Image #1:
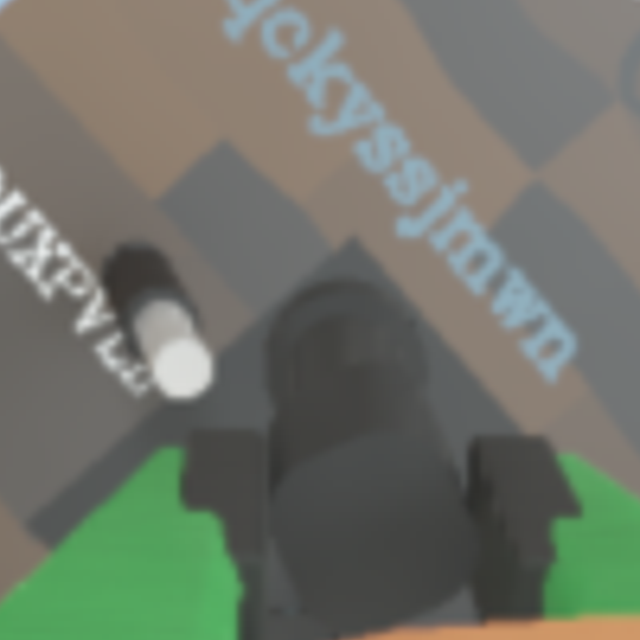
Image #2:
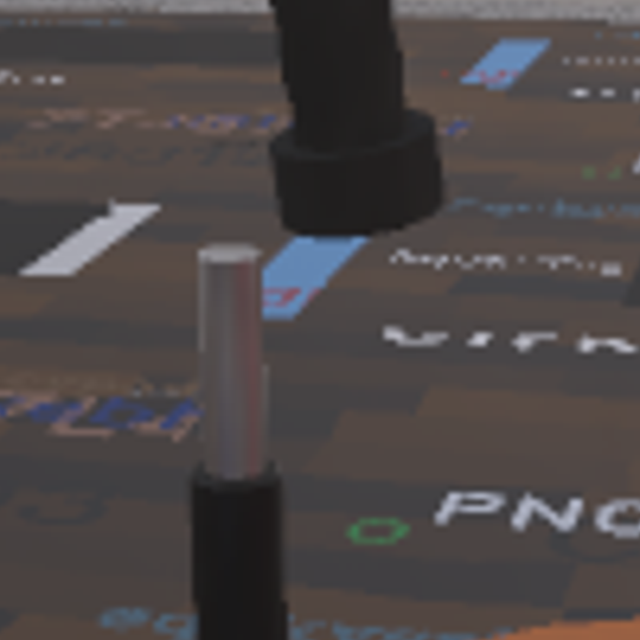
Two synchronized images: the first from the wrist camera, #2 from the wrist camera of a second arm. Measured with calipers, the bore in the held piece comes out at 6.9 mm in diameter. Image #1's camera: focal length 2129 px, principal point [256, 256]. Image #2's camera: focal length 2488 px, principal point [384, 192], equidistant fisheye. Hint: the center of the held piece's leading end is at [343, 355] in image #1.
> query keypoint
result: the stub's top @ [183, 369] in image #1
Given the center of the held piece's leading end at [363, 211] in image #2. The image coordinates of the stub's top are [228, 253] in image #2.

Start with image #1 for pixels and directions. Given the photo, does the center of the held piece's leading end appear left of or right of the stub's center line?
Right
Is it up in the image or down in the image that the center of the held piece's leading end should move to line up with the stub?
Down
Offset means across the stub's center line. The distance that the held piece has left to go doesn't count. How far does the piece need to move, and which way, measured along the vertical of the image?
1 mm toward the bottom
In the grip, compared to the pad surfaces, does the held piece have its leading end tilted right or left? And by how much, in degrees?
0.0°
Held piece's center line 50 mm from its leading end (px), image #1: [362, 471]
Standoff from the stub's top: 1 mm
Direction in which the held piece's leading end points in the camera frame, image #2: [0.14, 0.94, 0.30]
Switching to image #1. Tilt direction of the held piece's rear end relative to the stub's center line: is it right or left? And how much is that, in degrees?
Left, 8.7°
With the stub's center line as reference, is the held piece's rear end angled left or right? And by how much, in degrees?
Left, 8.7°
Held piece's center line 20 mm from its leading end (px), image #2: [336, 32]
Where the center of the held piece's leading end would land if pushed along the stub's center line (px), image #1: [341, 352]
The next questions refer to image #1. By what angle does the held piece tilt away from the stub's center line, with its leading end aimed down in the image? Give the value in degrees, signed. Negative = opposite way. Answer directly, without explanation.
+0.5
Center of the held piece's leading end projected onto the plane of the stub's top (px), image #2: [363, 224]
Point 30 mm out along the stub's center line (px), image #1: [216, 435]
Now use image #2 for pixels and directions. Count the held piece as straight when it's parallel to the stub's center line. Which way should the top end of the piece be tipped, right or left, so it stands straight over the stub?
It should be tipped right.
